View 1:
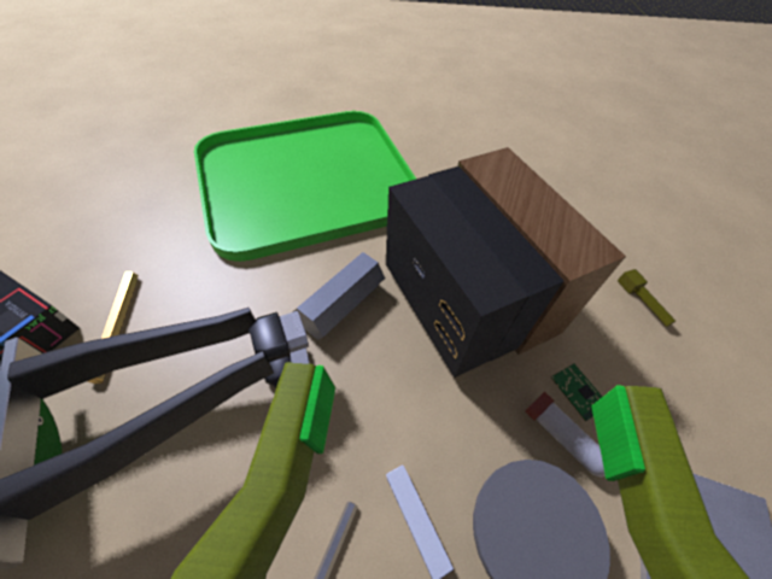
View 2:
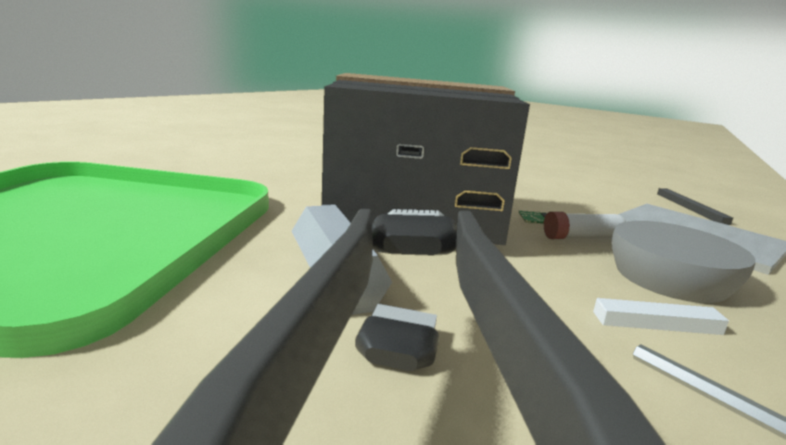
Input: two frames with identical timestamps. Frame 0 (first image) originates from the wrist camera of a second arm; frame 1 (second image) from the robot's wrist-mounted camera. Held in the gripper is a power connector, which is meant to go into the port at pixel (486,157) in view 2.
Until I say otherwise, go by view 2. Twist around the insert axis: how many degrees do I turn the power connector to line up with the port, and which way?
4°, clockwise
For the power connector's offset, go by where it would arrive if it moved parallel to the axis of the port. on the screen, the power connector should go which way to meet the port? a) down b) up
b
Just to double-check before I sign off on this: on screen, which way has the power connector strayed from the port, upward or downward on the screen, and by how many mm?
Downward, 7.1 mm
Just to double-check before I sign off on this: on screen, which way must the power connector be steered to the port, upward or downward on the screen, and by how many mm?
Upward, 7.1 mm
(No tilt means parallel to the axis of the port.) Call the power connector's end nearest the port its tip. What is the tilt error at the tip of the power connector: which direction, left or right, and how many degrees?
Right, 2°
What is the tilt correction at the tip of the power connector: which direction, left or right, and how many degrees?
Left, 2°
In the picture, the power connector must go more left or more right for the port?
More right
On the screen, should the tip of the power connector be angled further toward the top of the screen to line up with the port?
Yes
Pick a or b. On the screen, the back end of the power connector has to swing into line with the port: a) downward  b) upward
a
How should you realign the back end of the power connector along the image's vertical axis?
Tilt it down
